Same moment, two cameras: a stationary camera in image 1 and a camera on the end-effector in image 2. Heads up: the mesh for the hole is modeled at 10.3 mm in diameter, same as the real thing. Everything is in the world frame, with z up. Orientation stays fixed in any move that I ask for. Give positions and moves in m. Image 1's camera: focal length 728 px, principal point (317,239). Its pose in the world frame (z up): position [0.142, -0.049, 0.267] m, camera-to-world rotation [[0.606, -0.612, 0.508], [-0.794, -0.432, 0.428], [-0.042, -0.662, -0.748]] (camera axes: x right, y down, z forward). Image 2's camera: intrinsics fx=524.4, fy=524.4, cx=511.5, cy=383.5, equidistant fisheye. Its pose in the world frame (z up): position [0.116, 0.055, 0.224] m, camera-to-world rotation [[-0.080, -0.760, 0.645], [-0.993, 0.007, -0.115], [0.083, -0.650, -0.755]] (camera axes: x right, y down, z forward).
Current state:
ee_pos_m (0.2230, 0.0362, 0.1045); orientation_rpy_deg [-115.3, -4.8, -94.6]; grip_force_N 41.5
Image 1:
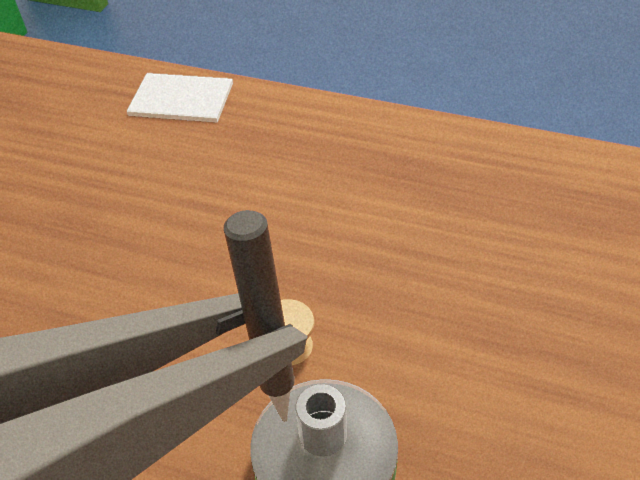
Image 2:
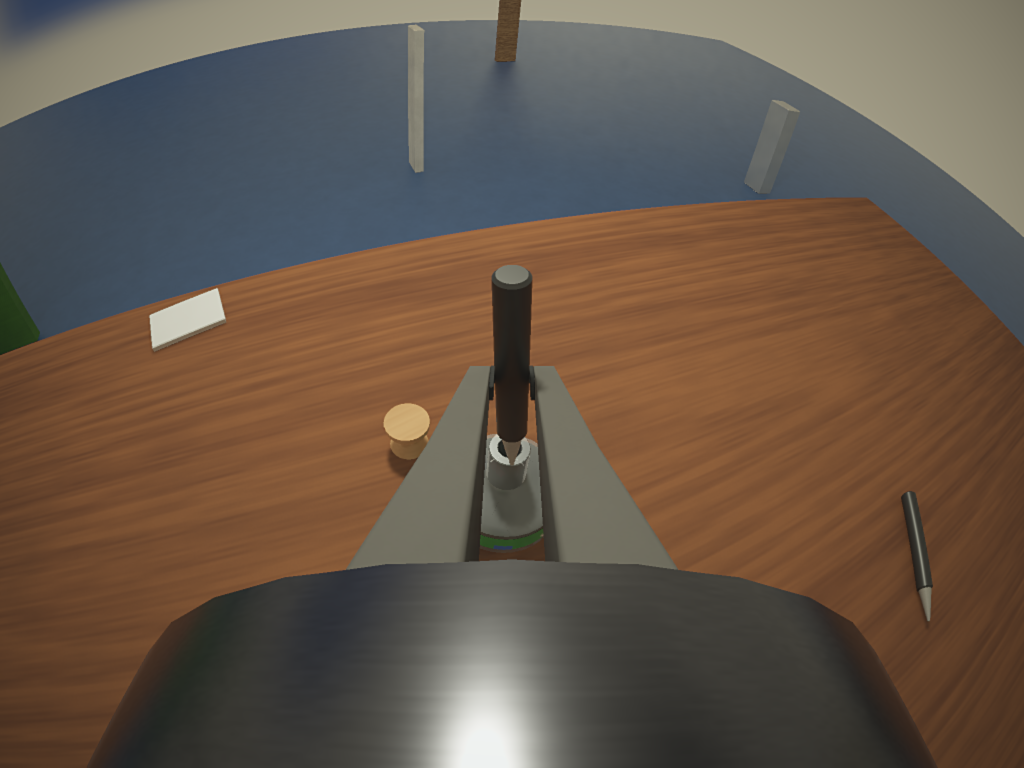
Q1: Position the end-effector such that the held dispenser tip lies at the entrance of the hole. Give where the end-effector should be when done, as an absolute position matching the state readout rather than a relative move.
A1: (0.2389, 0.0347, 0.0913)

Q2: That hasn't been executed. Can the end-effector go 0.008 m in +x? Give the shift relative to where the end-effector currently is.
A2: (0.0080, 0.0000, 0.0000)

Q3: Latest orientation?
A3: [-115.3, -4.8, -94.6]
